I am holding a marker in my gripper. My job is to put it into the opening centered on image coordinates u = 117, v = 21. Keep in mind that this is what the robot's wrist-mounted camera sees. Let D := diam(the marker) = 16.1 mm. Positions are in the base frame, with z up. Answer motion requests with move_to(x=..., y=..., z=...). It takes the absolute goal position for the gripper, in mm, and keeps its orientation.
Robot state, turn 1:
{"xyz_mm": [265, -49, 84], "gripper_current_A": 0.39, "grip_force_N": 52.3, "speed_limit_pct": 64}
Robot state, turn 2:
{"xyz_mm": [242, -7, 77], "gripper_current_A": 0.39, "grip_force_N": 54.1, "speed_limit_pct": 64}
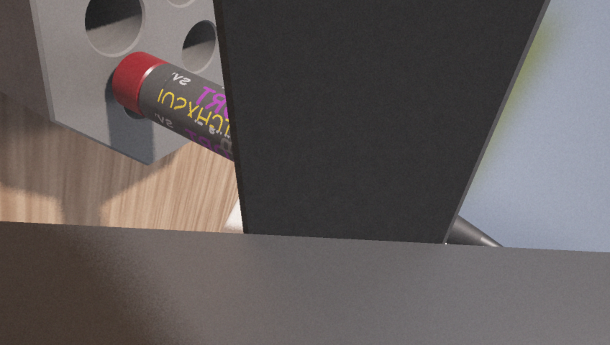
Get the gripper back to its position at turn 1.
move_to(x=265, y=-49, z=84)

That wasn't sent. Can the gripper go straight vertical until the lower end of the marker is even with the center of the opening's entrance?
move_to(x=242, y=-7, z=75)
